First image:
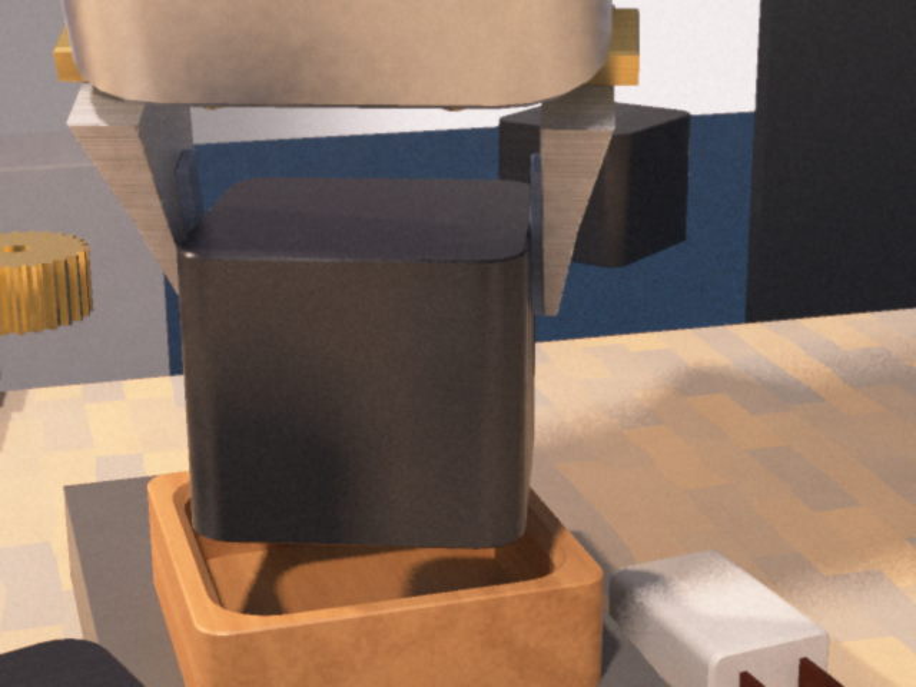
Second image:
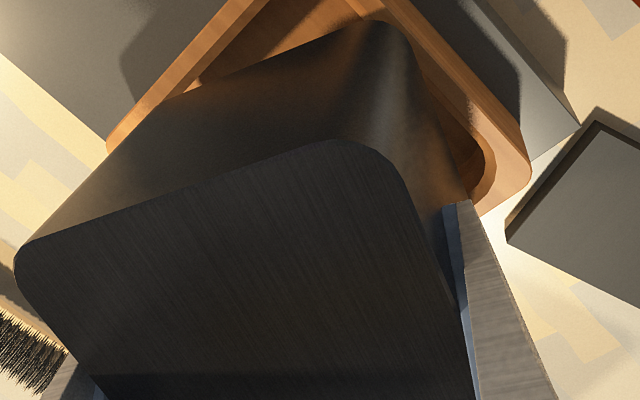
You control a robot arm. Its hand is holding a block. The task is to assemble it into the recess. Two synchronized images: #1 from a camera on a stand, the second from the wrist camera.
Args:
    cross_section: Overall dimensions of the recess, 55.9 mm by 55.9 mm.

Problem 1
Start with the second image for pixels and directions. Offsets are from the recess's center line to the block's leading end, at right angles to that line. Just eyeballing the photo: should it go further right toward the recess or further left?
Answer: It should go further left.

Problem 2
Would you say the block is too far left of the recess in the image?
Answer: No

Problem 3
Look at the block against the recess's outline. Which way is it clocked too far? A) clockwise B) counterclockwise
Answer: A

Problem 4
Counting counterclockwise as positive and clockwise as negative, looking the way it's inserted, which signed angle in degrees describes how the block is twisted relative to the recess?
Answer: -21°

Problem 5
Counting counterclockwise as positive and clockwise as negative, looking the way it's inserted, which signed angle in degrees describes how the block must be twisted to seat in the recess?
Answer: 21°
